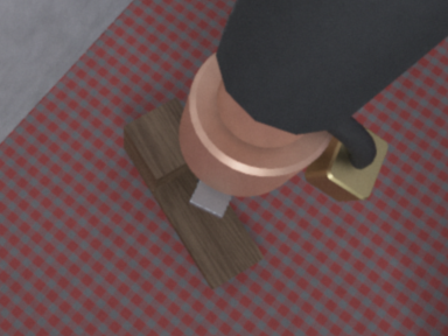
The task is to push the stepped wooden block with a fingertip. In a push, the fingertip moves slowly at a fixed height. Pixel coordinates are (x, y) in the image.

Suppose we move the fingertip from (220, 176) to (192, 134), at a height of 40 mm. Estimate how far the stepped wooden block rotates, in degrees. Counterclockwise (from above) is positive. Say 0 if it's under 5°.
23
